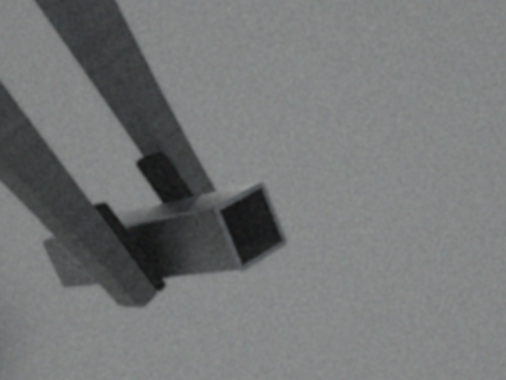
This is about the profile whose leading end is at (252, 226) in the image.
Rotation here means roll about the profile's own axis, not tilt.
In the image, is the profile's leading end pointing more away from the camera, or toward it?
toward

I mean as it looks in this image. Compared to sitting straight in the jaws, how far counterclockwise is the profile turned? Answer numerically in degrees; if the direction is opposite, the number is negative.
-14

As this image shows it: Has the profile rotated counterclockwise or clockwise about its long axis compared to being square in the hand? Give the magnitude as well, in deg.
14° clockwise
